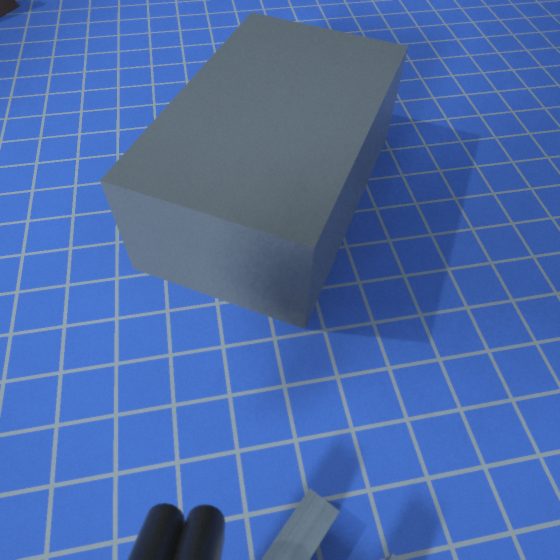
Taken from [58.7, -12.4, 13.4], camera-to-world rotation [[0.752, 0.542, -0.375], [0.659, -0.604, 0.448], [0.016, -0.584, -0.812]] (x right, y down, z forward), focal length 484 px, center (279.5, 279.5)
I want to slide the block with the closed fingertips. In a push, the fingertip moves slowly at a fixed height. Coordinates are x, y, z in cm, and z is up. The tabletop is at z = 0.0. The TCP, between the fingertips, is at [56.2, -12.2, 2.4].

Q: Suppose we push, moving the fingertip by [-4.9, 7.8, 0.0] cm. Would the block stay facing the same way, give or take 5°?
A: Yes
